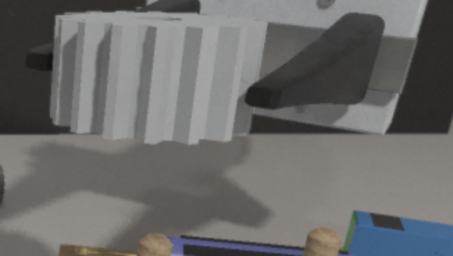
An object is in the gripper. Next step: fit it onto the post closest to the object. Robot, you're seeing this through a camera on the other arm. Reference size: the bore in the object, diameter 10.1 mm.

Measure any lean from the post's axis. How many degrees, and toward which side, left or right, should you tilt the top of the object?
2 degrees, right
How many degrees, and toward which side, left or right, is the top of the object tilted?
2 degrees, left
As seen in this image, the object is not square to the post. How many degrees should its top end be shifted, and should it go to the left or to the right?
2 degrees, to the right
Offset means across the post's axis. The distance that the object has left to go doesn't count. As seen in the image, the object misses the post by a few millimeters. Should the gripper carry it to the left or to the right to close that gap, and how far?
To the right, 6.1 mm
